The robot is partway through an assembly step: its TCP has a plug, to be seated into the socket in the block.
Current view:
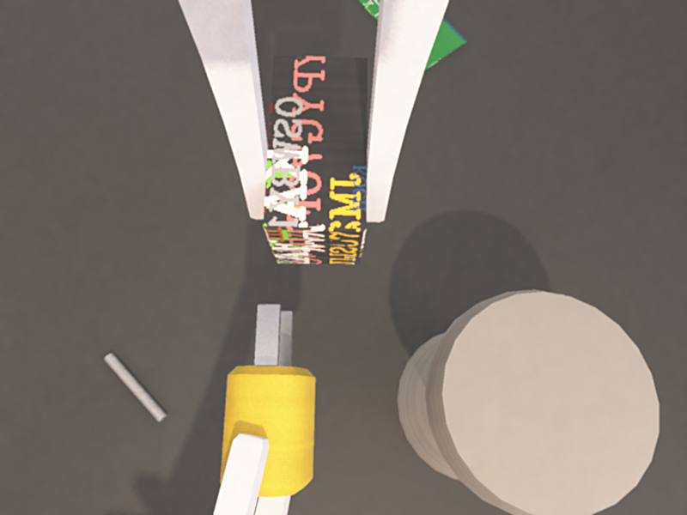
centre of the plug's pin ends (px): [276, 307]
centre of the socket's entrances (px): [329, 250]
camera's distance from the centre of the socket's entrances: 14.0 cm
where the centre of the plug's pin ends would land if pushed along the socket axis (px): [278, 265]
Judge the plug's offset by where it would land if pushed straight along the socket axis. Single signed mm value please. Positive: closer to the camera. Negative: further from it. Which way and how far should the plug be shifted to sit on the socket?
17.5
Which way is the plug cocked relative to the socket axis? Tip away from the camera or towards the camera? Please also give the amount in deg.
towards, 2 deg
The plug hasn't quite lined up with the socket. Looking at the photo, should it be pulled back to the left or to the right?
It should be pulled back to the right.
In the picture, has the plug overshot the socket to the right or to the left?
It has overshot to the left.
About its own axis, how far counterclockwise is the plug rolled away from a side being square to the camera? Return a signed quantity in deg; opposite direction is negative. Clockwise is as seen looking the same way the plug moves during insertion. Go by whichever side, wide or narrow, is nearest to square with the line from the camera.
+17
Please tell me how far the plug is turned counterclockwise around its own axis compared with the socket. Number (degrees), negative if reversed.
+11
